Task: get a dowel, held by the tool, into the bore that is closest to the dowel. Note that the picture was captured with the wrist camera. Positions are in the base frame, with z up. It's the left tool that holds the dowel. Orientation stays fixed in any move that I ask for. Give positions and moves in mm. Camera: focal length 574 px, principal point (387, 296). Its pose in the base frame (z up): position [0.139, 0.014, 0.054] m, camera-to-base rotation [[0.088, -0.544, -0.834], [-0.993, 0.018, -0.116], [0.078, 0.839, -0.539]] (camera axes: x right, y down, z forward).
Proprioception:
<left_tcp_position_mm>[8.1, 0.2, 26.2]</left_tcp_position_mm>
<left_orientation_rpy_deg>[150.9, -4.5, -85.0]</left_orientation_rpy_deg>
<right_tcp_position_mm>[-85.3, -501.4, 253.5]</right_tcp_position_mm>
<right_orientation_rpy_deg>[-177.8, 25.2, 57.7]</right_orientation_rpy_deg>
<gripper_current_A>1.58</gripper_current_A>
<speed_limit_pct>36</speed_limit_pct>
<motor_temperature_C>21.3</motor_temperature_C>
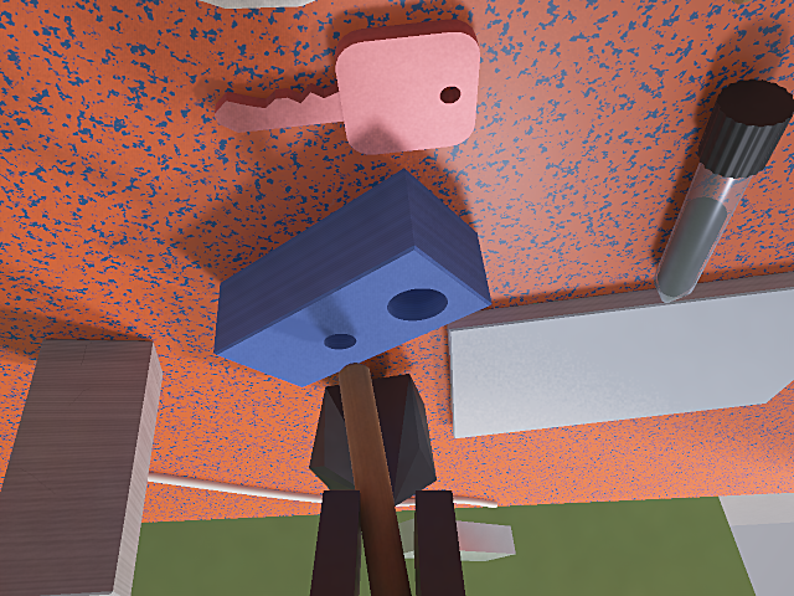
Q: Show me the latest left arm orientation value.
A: [150.9, -4.5, -85.0]
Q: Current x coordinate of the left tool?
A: 8.1
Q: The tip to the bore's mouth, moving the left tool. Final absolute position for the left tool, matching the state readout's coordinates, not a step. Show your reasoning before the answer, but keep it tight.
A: Now at [8.1, 0.2, 26.2]
Move by [2.4, 3.1, -6.4]
x: 8.1 + 2.4 = 10.5
y: 0.2 + 3.1 = 3.3
z: 26.2 - 6.4 = 19.8
So: [10.5, 3.3, 19.8]
